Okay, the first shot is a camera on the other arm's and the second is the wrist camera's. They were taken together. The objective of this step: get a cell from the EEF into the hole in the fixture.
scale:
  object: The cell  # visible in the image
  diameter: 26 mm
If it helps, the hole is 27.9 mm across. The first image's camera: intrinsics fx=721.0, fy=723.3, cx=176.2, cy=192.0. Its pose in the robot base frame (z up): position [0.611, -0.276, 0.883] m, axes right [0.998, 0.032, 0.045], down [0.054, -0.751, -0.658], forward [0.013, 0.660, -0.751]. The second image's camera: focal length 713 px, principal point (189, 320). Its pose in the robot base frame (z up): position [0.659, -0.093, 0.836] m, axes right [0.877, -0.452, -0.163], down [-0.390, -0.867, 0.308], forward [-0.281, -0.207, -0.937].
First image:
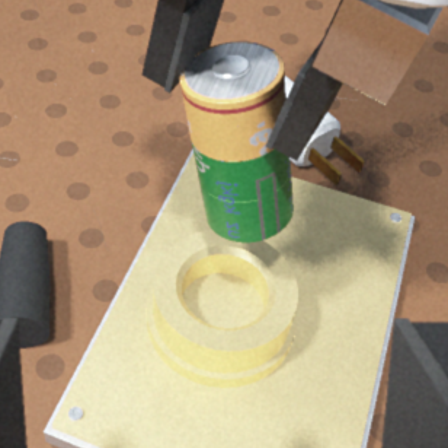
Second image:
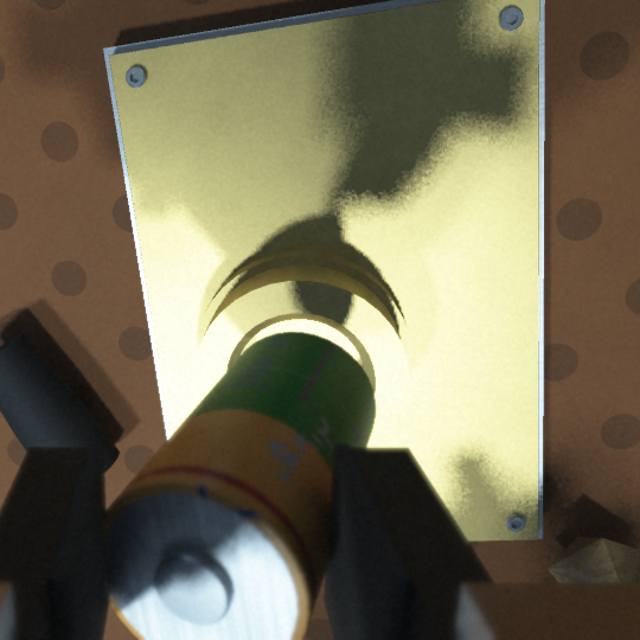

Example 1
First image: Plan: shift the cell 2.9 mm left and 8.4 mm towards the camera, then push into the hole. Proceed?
No. Tilt the cell's back end 12° right and 2° towards the camera, pivoting on its tip. Then make that move, and push it straight in.
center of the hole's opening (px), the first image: (225, 286)
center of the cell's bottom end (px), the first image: (249, 210)
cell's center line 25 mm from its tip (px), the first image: (241, 146)
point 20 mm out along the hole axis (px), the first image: (232, 248)
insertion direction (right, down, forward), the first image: [-0.05, 0.66, 0.75]
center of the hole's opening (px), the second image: (299, 383)
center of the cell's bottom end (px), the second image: (300, 401)
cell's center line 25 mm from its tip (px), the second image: (258, 473)
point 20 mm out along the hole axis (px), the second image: (297, 425)
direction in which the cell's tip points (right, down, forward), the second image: [0.37, -0.31, 0.87]
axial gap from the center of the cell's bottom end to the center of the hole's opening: 28.5 mm
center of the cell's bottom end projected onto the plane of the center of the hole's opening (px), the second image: (302, 345)
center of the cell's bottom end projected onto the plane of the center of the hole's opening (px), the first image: (238, 266)

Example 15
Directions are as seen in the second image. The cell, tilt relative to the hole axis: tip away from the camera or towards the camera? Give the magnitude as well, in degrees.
1° towards
